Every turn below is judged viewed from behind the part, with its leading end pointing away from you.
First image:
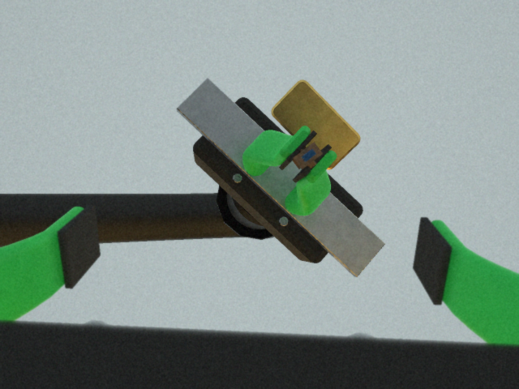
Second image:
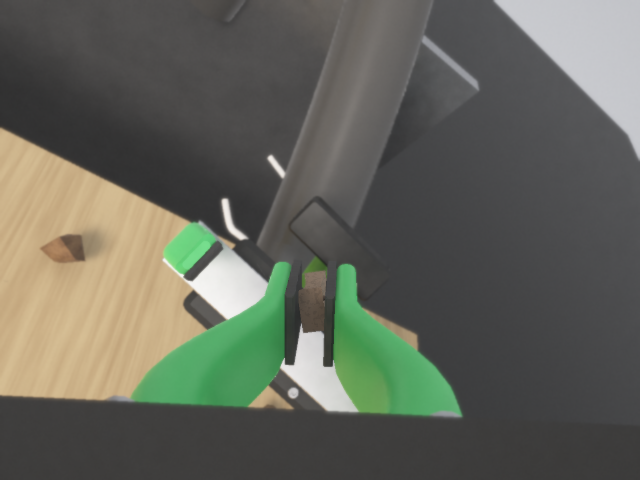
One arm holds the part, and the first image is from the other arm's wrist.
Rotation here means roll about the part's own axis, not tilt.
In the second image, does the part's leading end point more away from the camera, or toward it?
Away
